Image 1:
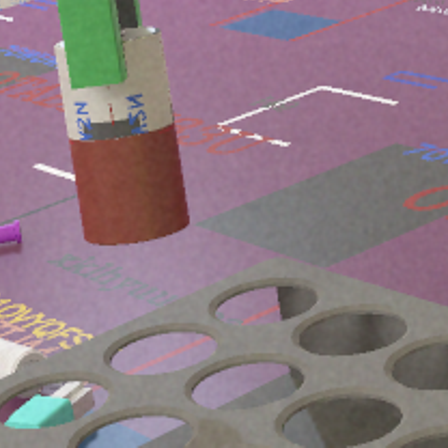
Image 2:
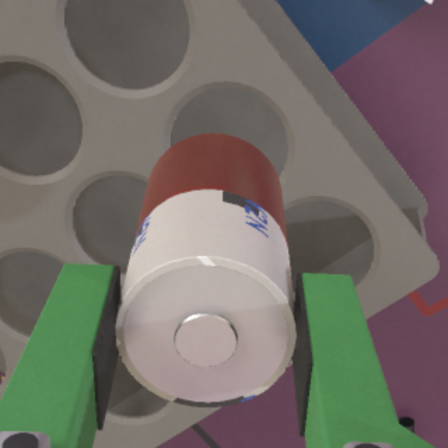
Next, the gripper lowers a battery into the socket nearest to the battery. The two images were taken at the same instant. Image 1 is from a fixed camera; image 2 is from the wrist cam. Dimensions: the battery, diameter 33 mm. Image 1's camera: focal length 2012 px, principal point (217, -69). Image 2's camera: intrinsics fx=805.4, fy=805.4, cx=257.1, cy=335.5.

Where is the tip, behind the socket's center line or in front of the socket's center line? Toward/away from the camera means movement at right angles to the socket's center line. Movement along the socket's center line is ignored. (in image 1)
behind
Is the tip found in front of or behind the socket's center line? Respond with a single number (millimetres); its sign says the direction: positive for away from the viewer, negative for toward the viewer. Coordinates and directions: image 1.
+1.6
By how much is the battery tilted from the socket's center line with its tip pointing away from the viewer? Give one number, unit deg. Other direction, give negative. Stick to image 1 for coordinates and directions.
-6
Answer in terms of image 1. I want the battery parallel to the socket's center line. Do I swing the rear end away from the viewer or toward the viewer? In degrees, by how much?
6° toward
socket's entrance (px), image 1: (162, 348)
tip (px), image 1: (137, 230)
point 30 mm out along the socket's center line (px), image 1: (147, 258)
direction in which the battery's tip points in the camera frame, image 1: [0.15, 0.99, 0.09]
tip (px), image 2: (214, 198)
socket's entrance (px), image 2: (228, 148)
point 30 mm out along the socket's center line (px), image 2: (213, 190)
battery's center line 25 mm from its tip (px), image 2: (211, 245)
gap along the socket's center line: 38.6 mm
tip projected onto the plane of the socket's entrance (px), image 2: (233, 142)
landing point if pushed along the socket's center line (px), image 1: (157, 346)
